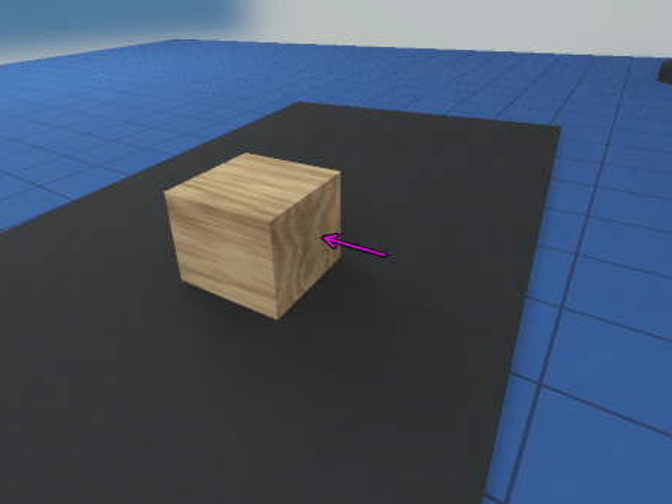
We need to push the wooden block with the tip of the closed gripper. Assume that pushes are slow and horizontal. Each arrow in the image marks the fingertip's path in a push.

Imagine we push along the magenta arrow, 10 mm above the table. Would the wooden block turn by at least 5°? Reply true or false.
true
